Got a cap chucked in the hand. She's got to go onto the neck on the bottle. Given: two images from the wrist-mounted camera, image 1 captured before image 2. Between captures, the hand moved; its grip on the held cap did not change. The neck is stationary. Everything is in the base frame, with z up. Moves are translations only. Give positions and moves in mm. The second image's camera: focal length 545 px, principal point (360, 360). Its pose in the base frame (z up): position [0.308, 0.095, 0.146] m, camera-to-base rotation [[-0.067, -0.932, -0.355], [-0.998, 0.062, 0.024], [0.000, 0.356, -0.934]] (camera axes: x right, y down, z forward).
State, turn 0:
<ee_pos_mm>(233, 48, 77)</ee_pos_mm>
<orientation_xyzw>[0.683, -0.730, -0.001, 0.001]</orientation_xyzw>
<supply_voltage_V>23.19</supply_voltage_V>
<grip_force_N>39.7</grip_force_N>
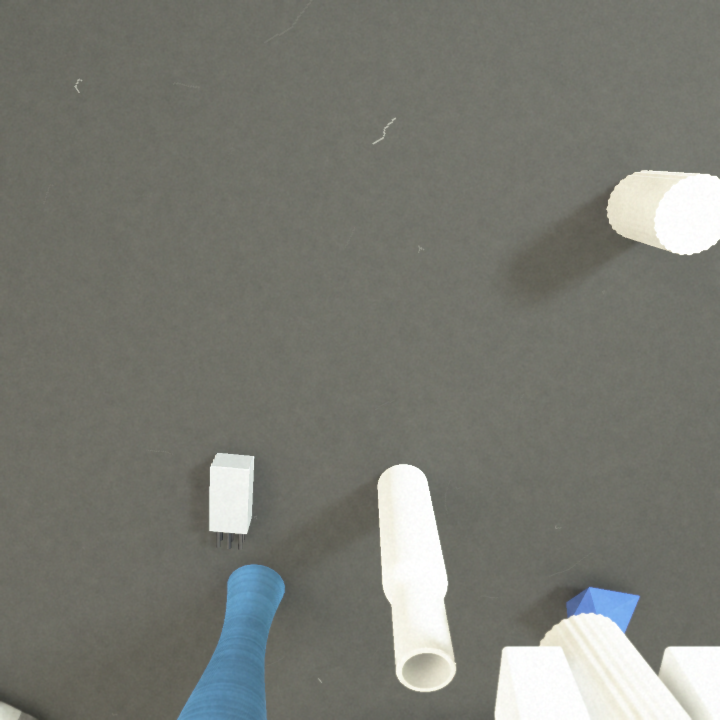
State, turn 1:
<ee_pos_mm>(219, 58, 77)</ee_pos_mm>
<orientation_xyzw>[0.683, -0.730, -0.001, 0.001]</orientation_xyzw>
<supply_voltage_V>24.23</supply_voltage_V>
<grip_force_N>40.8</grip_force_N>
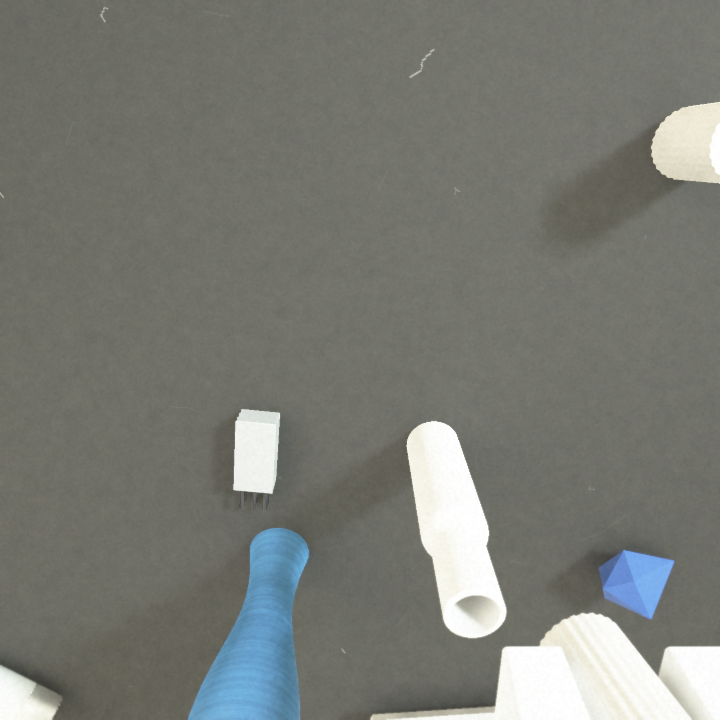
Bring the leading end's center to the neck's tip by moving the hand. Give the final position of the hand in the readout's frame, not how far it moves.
(224, 76, 72)
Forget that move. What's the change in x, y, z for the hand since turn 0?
(-14, 10, 0)
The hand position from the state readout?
(219, 58, 77)
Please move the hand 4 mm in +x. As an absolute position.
(223, 58, 77)
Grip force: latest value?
40.8 N
